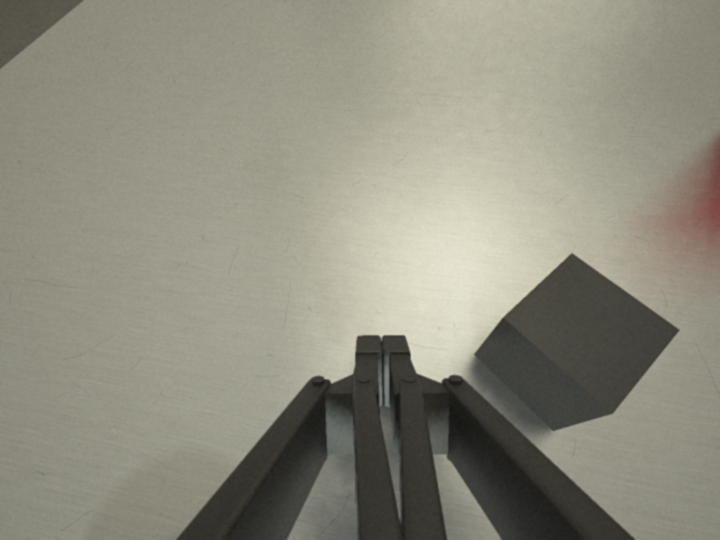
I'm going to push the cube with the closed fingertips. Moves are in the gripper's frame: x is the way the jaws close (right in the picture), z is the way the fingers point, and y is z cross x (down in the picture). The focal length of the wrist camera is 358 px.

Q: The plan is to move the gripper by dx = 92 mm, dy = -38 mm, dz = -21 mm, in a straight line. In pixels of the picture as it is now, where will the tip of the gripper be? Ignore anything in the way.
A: [627, 286]

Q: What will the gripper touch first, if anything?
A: The cube

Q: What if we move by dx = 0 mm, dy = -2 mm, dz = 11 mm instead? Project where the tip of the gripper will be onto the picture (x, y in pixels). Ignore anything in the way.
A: [380, 347]

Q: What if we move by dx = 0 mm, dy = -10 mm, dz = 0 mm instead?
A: [381, 340]
